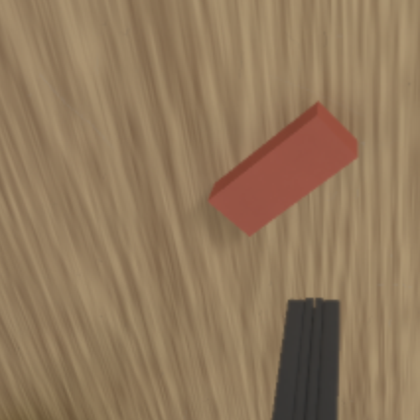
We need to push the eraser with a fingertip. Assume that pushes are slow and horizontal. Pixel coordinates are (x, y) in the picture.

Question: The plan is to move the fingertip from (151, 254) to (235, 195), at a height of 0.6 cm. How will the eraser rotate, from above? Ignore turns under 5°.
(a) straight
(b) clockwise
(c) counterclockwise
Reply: a
